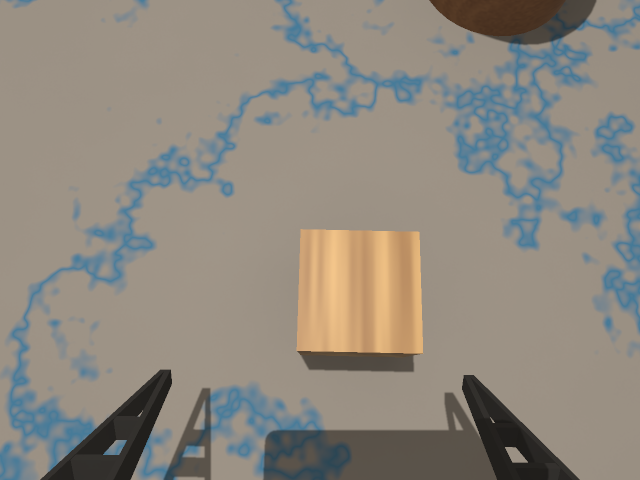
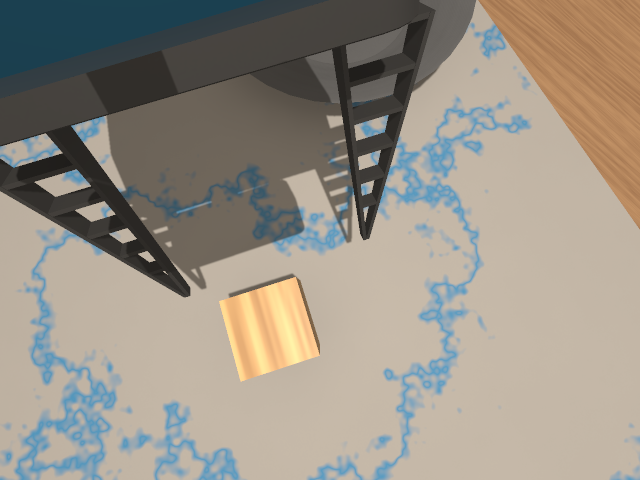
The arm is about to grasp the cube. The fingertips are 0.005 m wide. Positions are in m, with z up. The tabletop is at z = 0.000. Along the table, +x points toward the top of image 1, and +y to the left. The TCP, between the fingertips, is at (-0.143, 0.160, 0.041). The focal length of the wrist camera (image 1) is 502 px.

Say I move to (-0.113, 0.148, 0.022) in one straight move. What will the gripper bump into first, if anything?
Nothing
